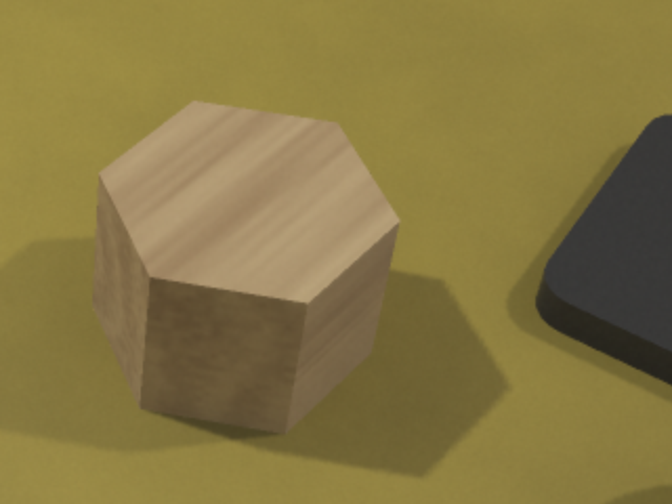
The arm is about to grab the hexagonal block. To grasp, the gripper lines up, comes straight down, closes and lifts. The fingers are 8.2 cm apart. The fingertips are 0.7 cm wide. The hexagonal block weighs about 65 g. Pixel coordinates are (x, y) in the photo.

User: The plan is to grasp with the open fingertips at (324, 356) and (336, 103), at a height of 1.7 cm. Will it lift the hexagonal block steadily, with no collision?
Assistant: No
